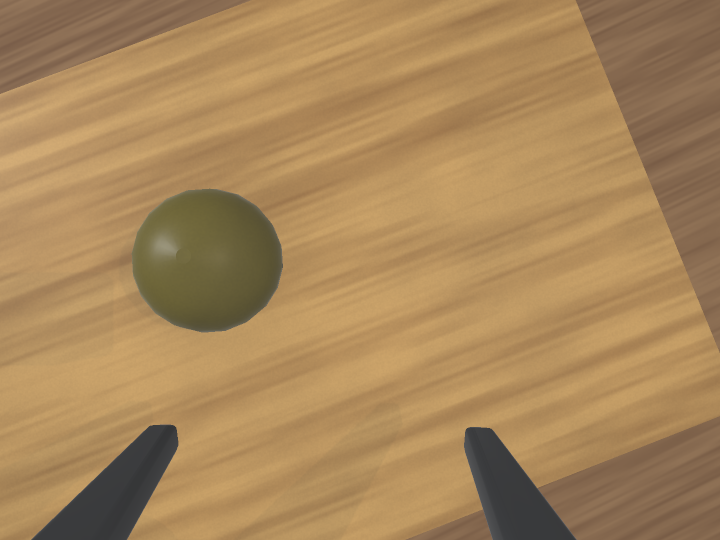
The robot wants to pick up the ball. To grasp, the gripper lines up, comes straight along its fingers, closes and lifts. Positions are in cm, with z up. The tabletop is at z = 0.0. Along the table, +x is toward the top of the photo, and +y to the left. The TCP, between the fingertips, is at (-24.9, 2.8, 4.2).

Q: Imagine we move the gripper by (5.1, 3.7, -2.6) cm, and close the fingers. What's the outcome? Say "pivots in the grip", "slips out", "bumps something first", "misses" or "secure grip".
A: secure grip
